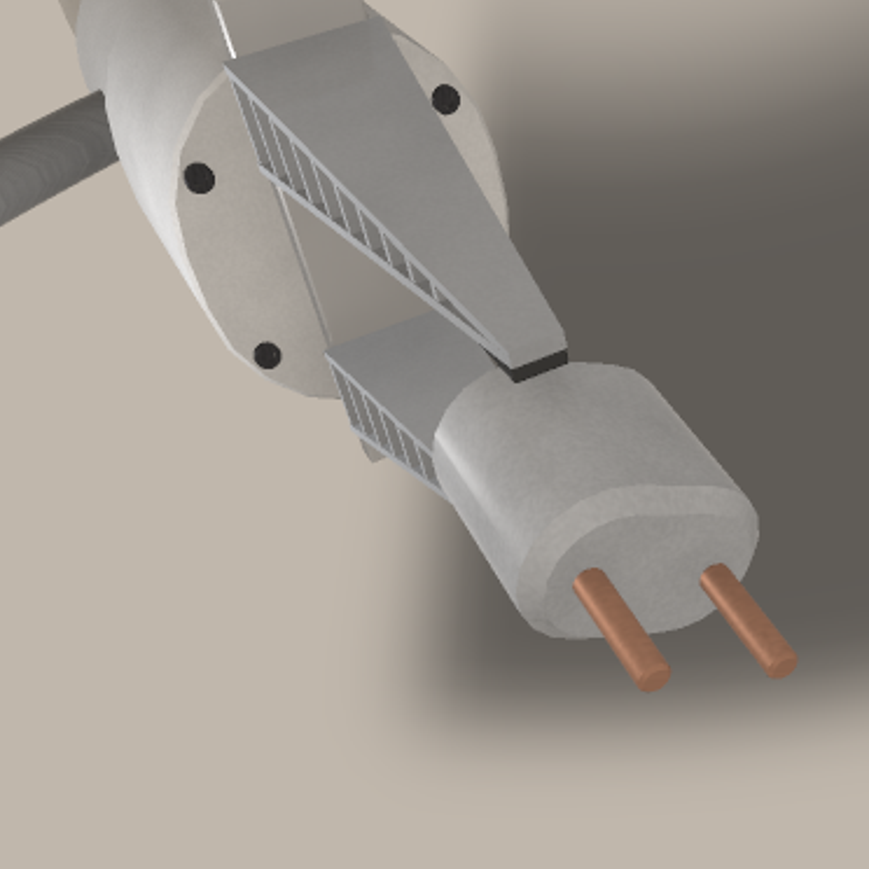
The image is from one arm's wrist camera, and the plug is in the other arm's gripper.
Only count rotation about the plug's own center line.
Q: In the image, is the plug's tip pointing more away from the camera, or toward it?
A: toward
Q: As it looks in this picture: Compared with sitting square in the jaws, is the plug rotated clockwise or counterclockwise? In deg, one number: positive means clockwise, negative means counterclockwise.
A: 27
